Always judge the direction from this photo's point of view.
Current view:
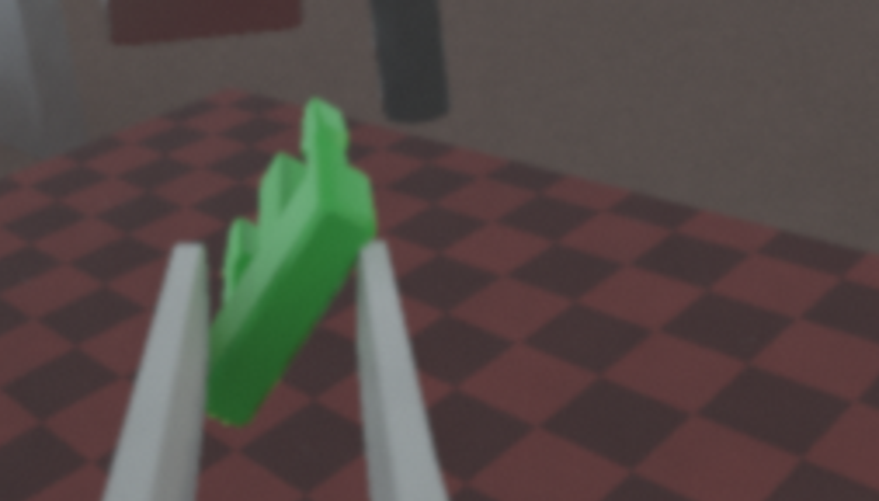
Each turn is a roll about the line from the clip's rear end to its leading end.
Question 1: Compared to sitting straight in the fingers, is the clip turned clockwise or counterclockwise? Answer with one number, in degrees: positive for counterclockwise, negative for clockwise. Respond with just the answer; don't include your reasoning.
-31
